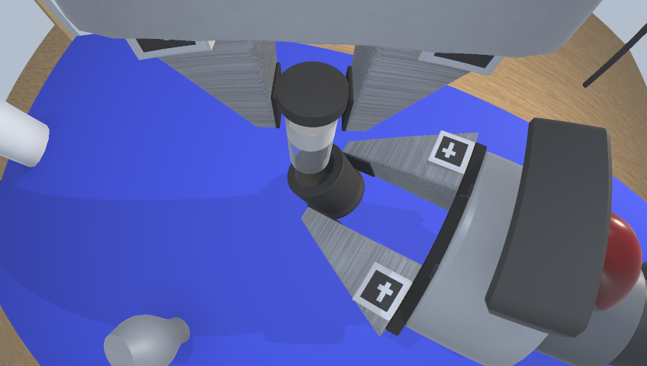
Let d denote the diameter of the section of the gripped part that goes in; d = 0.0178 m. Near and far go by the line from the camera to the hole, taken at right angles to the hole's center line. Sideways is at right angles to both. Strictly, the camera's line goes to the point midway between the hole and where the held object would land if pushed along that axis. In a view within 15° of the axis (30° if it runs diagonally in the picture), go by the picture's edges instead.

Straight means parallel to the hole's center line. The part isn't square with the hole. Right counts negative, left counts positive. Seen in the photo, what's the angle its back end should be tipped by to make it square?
16°
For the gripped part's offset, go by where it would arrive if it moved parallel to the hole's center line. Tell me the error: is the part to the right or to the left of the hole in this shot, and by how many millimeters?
To the right, 2.0 millimeters
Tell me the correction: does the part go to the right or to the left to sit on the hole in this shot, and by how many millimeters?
To the left, 2.0 millimeters
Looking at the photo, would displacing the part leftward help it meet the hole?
Yes
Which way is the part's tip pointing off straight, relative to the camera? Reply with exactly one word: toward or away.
away
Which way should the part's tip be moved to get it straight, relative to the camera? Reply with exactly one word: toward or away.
toward
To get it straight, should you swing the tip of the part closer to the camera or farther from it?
closer
